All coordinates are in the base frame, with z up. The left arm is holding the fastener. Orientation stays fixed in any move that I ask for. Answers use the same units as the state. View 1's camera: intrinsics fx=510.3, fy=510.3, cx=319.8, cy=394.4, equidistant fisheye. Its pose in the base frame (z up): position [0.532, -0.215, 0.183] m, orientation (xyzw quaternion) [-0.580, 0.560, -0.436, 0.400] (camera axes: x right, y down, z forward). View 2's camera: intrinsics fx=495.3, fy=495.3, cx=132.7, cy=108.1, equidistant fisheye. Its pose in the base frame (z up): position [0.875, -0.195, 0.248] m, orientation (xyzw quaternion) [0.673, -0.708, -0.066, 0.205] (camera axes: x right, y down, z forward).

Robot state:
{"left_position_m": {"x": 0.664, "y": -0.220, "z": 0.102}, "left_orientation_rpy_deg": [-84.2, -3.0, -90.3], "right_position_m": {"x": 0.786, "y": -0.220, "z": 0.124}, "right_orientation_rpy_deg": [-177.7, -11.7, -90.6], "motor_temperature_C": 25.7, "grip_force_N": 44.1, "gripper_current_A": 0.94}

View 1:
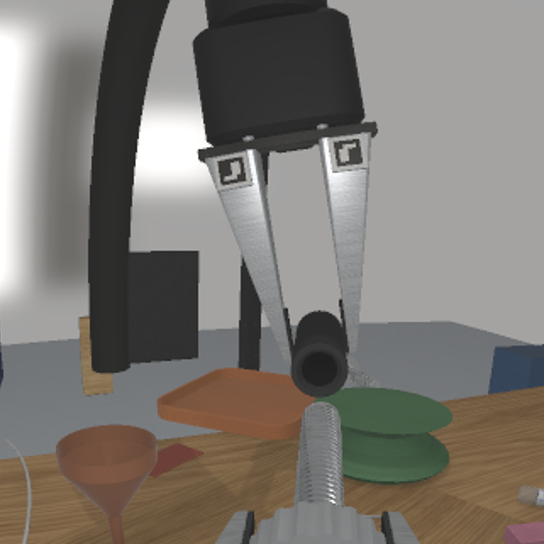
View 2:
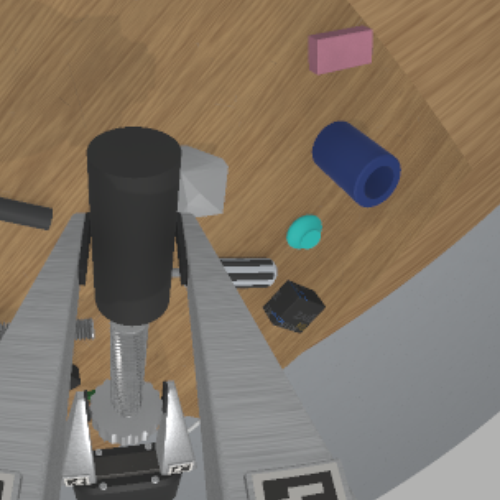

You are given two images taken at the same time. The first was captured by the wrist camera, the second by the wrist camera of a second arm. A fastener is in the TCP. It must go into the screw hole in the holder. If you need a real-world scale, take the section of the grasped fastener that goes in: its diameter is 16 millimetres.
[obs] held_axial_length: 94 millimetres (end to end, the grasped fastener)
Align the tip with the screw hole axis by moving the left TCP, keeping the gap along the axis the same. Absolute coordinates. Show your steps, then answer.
Now at {"x": 0.664, "y": -0.220, "z": 0.102}
Move by {"x": -0.001, "y": 0.001, "z": 0.011}
x: 0.664 - 0.001 = 0.663
y: -0.220 + 0.001 = -0.219
z: 0.102 + 0.011 = 0.113
=> {"x": 0.663, "y": -0.219, "z": 0.113}
